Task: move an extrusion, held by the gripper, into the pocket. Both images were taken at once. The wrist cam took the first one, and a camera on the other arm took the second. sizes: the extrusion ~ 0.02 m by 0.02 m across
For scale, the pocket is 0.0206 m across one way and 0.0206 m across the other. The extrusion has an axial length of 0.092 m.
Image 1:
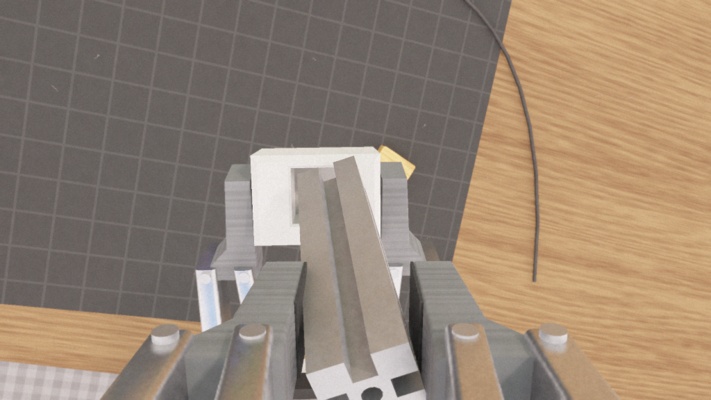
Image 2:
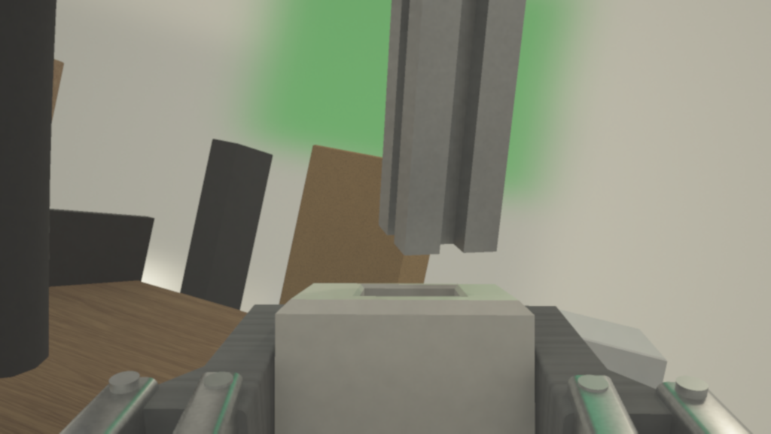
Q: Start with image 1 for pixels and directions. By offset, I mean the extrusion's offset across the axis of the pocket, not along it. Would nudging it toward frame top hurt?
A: Yes
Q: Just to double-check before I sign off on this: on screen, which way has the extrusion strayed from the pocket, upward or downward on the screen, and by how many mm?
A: Upward, 3.8 mm
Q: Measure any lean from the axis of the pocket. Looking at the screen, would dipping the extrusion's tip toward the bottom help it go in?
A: Yes
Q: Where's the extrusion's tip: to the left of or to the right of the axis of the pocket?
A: Right
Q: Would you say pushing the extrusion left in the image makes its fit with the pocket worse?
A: No
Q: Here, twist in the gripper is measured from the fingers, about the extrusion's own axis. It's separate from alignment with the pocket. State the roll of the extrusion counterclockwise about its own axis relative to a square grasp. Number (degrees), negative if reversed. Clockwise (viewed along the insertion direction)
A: 16.8
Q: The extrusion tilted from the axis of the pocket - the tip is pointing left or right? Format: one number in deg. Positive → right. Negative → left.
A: -4.0
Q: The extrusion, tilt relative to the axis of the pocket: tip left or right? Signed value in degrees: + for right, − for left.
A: -4.0
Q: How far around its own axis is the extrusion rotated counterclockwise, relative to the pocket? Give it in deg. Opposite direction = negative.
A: 17.7
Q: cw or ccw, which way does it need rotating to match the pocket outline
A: cw
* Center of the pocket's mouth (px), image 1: [319, 196]
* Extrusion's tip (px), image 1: [334, 190]
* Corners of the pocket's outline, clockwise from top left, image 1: [290, 168], [347, 167], [348, 223], [292, 224]
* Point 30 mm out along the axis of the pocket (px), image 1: [317, 211]
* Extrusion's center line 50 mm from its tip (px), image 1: [349, 272]
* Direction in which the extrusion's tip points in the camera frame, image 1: [-0.11, -0.44, 0.89]
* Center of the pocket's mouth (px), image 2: [409, 289]
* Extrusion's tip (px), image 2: [434, 237]
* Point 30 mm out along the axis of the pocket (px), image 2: [409, 148]
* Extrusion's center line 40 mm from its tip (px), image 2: [451, 46]
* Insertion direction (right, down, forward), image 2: [0.00, 1.00, -0.01]
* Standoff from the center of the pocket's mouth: 10.9 mm
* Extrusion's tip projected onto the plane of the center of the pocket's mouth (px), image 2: [434, 287]
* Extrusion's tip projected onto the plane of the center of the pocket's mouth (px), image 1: [334, 185]
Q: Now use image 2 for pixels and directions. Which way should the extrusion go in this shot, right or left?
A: It should go left.
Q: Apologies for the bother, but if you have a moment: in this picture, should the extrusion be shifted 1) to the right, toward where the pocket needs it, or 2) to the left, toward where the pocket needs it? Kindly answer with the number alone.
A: 2
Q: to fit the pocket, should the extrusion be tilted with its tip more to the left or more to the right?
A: right
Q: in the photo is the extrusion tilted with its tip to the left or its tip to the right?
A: left
